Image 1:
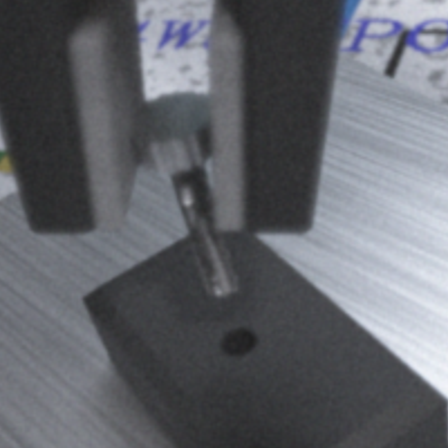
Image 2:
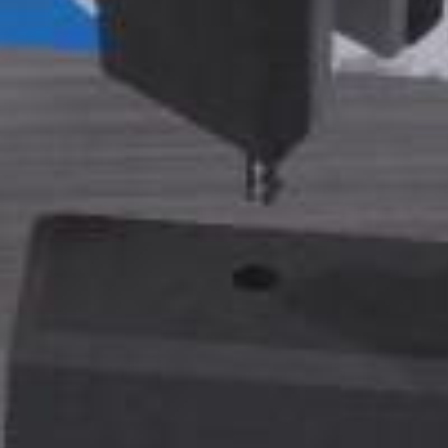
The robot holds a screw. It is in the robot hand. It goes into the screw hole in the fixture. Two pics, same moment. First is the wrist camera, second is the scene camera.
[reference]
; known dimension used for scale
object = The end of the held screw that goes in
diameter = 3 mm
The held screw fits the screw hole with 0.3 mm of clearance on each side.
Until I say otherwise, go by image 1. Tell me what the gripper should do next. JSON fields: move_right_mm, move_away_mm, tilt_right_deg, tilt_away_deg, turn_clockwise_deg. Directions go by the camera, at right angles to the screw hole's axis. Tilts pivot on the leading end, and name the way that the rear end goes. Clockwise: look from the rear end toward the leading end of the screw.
{"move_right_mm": -0.1, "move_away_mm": -0.2, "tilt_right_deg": 0, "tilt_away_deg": 0, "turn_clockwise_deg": 0}
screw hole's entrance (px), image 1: (238, 342)
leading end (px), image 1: (222, 286)
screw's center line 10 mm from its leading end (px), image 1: (196, 201)
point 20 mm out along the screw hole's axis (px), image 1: (189, 179)
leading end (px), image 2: (262, 196)
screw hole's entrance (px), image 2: (256, 278)
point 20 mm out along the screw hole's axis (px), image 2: (266, 51)
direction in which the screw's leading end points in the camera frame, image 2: [-0.12, 0.83, 0.55]
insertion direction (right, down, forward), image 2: [-0.11, 0.83, 0.55]
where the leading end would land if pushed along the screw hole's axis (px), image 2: (259, 279)
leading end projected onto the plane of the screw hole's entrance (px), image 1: (239, 340)
